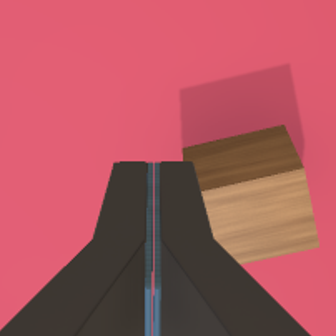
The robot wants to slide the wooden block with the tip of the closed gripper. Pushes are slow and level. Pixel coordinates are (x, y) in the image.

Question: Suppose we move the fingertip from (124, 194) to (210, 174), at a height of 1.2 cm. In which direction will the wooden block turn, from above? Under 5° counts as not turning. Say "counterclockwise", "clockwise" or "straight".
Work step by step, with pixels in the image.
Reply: In the image, it goes mostly right.
The center of mass is at (247, 195). Projected to the push's height, it's at (245, 188).
The push's line passes above the center of mass.
Pushing right, above the center of mass, turns it clockwise.
Answer: clockwise
